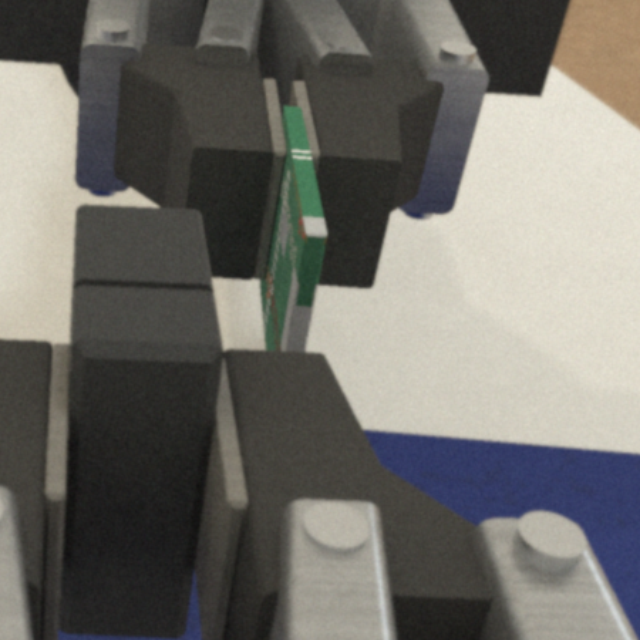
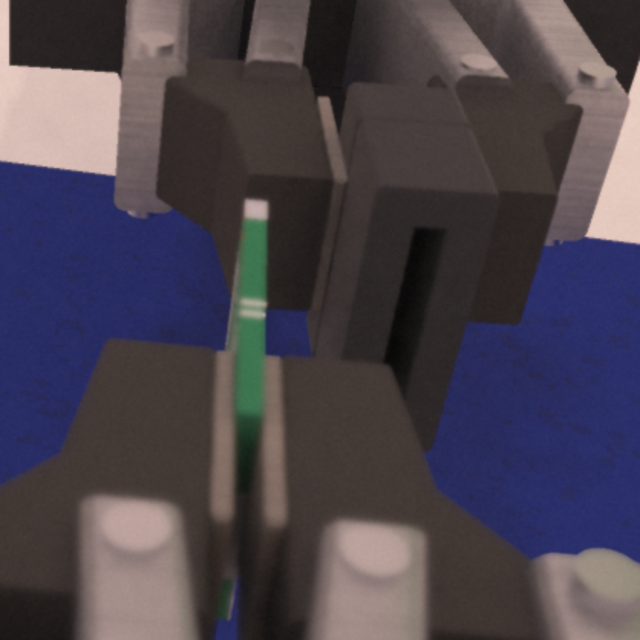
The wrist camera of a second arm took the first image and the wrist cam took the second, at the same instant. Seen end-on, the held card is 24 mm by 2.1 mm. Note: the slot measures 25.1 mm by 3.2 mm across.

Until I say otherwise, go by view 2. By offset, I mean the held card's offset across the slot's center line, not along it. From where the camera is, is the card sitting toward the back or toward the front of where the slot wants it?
front
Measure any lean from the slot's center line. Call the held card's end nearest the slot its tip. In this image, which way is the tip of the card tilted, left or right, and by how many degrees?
Right, 4 degrees
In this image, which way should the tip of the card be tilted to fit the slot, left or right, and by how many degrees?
Left, 4 degrees
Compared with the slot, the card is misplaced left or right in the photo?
Left
